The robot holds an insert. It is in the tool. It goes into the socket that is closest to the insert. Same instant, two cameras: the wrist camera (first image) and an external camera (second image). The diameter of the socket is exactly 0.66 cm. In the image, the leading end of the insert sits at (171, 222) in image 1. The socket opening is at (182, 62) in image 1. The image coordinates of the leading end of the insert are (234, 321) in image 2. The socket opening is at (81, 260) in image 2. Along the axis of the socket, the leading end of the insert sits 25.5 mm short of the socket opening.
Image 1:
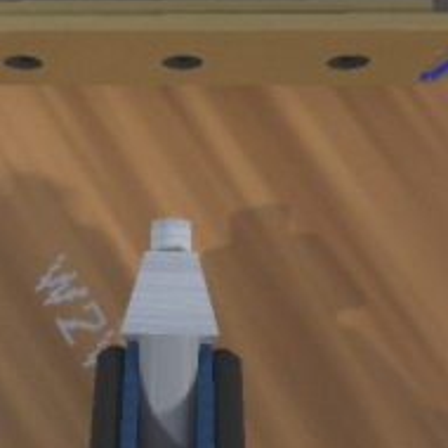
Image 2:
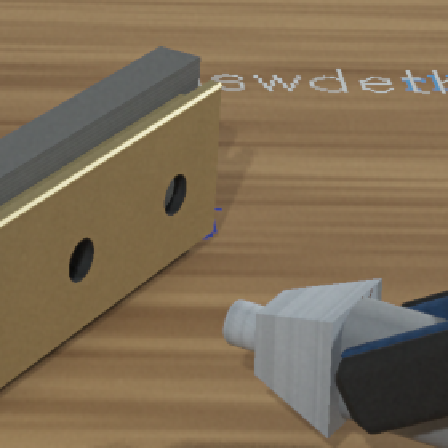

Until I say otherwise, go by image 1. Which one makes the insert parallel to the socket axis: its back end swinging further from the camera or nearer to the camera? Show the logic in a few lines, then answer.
If it were straight, the insert would be seen about 80° from end-on
It's seen about 78° from end-on
Its back end leans 80 - 78 = 2° nearer to the camera, so its tip points further from the camera
So: Further
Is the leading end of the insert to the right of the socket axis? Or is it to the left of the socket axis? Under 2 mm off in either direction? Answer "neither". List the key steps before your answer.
Tip at (171, 222), socket at (182, 62)
Gap along the axis ≈ 25.5 mm
Pushed straight in, it lands at (174, 64)
Its miss has a component of 7.5 px to the left
Scale that way ≈ 6.29 px/mm
Offset = 7.5 / 6.29 = 1.2 mm
So: neither
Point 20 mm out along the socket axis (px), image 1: (179, 186)
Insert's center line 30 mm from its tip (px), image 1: (167, 416)
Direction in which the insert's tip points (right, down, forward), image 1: [0.04, -0.99, 0.15]
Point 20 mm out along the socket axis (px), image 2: (203, 301)
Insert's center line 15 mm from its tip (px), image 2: (333, 351)
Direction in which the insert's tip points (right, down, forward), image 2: [-0.84, -0.19, 0.50]
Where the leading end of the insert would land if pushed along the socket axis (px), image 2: (76, 268)
